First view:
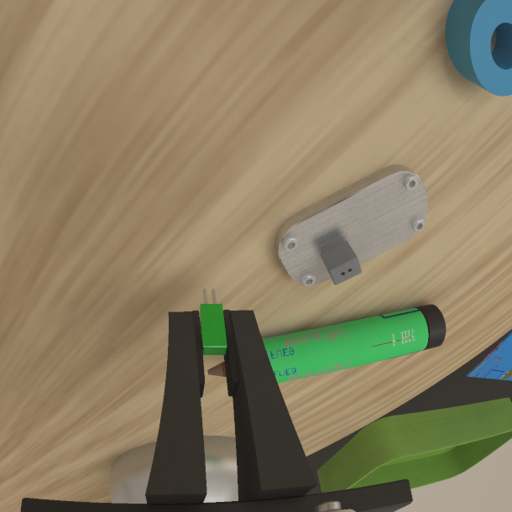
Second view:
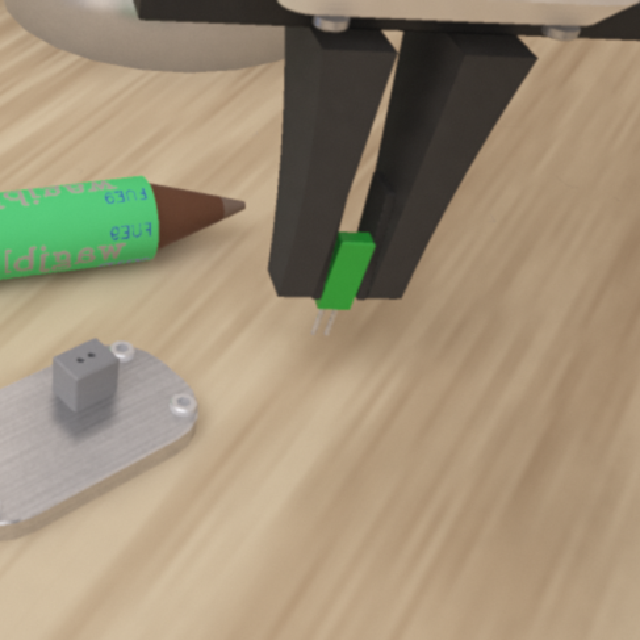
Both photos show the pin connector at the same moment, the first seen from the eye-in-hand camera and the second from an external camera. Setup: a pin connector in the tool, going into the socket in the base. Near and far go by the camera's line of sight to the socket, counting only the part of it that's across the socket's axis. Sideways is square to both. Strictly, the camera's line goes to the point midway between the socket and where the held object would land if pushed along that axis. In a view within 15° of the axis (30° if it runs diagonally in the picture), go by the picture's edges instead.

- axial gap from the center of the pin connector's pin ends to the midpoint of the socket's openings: 1.4 mm
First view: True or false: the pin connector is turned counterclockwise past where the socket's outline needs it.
False
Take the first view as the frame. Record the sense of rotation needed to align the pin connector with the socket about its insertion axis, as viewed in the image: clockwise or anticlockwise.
anticlockwise
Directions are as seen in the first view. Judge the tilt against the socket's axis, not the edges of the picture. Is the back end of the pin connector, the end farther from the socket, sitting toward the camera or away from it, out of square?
Toward the camera
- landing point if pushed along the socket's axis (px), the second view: x=318, y=339
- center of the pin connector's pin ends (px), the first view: x=209, y=289
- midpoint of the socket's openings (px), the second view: x=86, y=357
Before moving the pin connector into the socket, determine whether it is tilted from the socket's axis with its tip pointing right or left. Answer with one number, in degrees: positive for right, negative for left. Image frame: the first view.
3
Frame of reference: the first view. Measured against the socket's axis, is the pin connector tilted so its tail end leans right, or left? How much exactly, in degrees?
left, 3°
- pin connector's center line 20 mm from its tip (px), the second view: x=351, y=250
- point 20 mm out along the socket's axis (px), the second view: x=91, y=270
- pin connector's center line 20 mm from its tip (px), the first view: x=213, y=342
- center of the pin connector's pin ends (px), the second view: x=319, y=333
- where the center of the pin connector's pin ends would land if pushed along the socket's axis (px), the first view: x=208, y=286
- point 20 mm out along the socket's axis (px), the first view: x=371, y=320
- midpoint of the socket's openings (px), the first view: x=346, y=272
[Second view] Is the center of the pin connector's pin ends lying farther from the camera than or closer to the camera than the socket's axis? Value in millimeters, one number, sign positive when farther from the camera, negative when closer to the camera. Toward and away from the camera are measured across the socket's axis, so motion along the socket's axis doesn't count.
14.4
